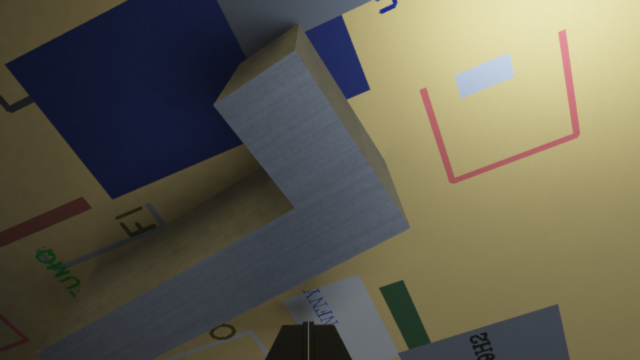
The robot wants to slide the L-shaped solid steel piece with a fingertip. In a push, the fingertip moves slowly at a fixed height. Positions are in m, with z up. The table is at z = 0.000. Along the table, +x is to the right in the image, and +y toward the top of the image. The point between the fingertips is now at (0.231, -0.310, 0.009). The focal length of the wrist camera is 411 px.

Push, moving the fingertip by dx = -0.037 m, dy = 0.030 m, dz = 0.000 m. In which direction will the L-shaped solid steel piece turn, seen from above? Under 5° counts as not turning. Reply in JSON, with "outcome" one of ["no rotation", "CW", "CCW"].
{"outcome": "CW"}
